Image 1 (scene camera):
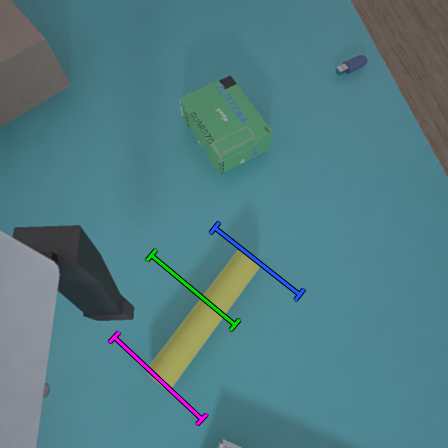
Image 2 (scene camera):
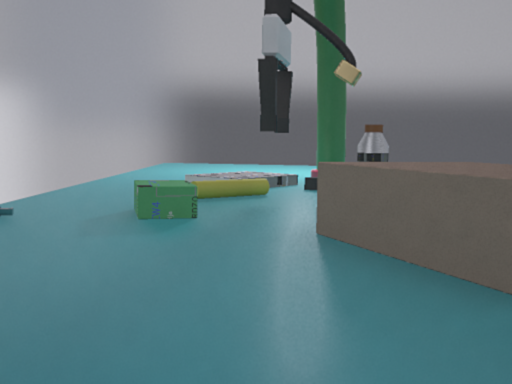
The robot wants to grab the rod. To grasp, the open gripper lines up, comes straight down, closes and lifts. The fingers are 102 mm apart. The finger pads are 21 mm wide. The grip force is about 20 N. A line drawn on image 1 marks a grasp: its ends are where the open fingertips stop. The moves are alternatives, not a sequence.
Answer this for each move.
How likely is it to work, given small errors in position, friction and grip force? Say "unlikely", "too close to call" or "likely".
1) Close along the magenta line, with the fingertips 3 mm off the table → likely
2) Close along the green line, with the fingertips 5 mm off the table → likely
